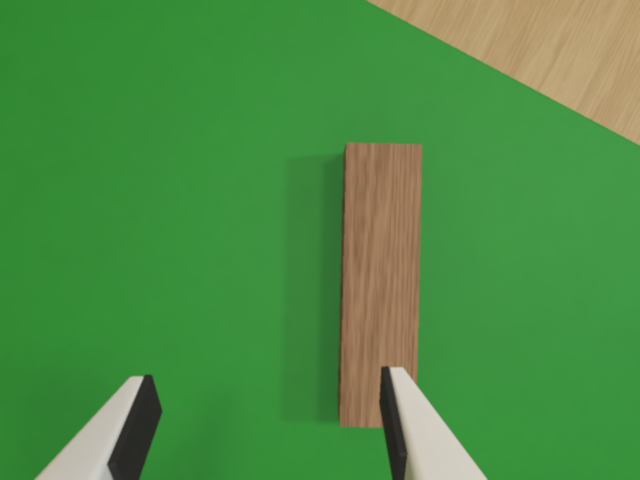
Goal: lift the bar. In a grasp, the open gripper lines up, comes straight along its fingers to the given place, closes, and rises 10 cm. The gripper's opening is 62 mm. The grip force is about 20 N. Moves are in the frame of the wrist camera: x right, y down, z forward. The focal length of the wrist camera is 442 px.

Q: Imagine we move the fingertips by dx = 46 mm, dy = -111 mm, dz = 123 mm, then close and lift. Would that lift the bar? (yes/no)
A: no
